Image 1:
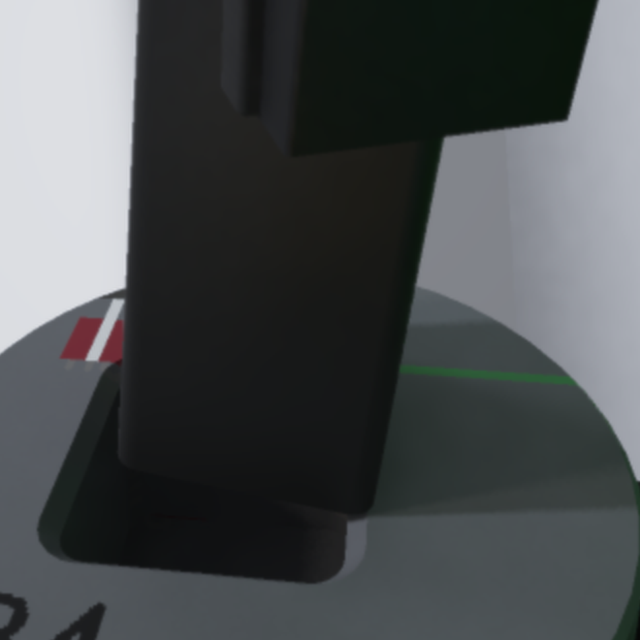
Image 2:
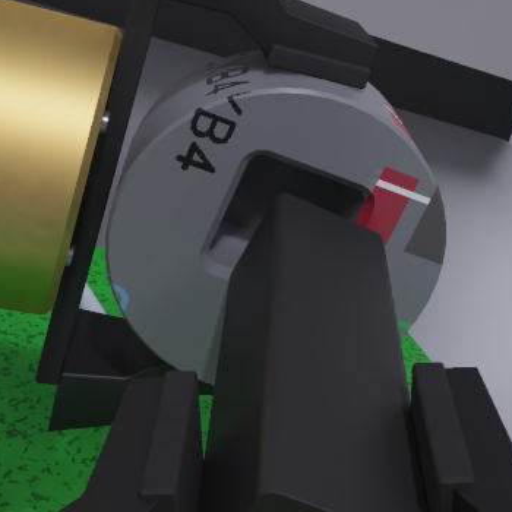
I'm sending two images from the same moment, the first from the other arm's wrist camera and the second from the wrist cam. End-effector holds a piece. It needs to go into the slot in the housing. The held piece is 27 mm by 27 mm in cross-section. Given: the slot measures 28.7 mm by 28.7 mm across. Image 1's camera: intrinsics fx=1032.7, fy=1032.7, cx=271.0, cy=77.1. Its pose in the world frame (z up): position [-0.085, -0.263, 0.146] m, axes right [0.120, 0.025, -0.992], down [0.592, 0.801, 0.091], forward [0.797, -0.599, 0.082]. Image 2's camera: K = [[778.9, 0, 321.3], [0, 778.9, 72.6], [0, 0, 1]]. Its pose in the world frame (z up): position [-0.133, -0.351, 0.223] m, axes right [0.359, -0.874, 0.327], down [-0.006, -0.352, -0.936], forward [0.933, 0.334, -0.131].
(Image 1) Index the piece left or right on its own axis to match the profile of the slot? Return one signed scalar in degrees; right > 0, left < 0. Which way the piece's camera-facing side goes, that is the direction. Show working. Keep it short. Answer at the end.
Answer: Across its tip, its midline runs from [147, 378] to [382, 424]
Matched to the slot, that would run from [146, 382] to [382, 420]
So it's rolled about 3° left
=> +3
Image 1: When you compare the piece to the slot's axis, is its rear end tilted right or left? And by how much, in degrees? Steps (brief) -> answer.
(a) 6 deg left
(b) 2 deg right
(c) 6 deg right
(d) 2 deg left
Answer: Tip at [263, 401]
30 mm back along its center line: [291, 173]
If it were straight, that would be at [260, 162]
The difference has a component of 29.8 px right
At about 9.85 px/mm, that's 29.8 / 9.85 = 3.0 mm
Its rear end leans asin(3.0 / 30) = 6° that way, so its tip points left
=> c
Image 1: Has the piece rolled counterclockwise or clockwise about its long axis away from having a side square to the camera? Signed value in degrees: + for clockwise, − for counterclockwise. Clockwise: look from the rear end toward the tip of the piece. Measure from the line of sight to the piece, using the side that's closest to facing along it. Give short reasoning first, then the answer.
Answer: Across its tip, its midline runs from [147, 378] to [382, 424]
Square to the camera, that would run from [145, 385] to [382, 416]
So it's rolled about 5° clockwise
=> +5
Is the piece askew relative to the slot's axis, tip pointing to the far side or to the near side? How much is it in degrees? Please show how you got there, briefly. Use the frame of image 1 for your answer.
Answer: Tip at [263, 401]
30 mm back along its center line: [291, 173]
If it were straight, that would be at [260, 162]
The difference has a component of 9.7 px to the near side
At about 4.44 px/mm, that's 9.7 / 4.44 = 2.2 mm
Its rear end leans asin(2.2 / 30) = 4° that way, so its tip points to the far side
=> 4 deg to the far side
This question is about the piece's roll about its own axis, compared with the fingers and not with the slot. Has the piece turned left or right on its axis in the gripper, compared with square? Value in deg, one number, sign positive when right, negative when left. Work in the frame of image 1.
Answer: -28
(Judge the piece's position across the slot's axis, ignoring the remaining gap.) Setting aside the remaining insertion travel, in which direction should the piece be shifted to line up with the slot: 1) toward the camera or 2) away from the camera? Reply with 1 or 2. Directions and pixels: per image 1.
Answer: 1
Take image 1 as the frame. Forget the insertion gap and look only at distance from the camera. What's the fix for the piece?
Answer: Move it toward the camera.
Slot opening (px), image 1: [218, 452]
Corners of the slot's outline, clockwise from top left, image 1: [123, 361], [356, 377], [343, 570], [48, 543]
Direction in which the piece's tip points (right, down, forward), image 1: [-0.10, 0.90, 0.43]
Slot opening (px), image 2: [287, 230]
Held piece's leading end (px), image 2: [305, 259]
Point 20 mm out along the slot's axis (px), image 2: [295, 278]
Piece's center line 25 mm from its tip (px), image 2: [306, 334]
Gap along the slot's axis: 2.2 mm
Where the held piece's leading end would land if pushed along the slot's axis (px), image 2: [304, 254]
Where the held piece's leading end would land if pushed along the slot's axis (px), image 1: [263, 416]
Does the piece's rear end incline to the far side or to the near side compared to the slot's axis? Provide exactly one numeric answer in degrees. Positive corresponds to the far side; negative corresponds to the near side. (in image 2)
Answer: +4
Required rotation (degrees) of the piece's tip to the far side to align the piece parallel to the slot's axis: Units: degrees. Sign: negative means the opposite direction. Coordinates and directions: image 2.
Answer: +4
